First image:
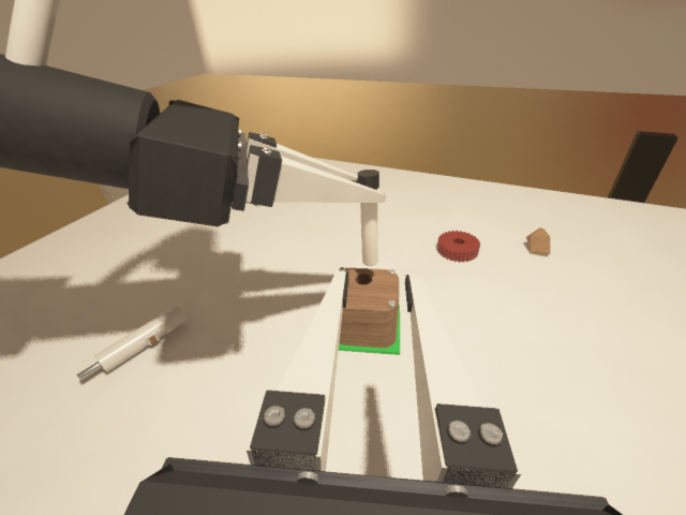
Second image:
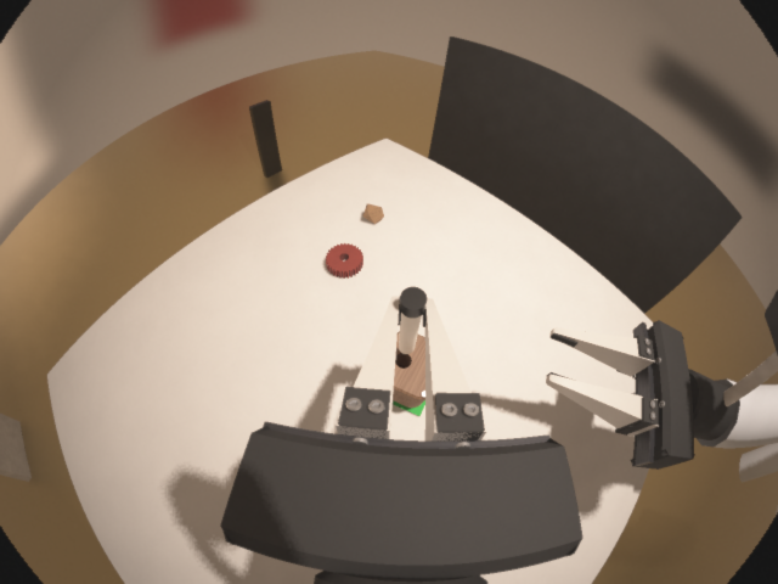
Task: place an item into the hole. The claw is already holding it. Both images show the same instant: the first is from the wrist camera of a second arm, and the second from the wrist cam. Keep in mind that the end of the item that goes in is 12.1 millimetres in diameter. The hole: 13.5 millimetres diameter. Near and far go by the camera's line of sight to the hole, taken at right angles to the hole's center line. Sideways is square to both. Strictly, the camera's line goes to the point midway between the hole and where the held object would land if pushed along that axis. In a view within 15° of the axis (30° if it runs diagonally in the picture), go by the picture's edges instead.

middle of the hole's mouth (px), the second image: (403, 360)
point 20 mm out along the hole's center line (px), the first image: (363, 258)
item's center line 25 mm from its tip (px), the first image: (369, 233)
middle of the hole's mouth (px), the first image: (363, 279)
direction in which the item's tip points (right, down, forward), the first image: [0.06, 0.84, 0.53]

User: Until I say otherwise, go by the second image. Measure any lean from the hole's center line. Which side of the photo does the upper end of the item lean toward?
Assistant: The left.

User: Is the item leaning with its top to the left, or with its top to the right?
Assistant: Top to the left
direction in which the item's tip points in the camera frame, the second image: [0.01, 0.57, 0.82]
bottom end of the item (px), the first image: (370, 262)
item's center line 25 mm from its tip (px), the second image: (408, 333)
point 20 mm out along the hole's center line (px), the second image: (406, 351)
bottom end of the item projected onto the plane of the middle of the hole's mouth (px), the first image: (370, 278)

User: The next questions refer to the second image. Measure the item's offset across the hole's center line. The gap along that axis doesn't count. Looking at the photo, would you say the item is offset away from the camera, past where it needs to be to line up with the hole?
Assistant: Yes

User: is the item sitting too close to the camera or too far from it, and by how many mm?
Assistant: too far from the camera, 5 mm
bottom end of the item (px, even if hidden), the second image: (406, 347)
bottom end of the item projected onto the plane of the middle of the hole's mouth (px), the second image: (403, 354)

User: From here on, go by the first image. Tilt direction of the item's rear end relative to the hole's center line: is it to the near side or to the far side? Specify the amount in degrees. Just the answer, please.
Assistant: far side, 4°

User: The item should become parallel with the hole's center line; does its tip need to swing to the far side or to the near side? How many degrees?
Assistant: far side, 4°

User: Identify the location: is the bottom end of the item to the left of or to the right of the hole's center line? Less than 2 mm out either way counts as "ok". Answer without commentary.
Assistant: right

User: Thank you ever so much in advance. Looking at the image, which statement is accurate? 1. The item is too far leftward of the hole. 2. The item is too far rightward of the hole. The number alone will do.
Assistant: 2
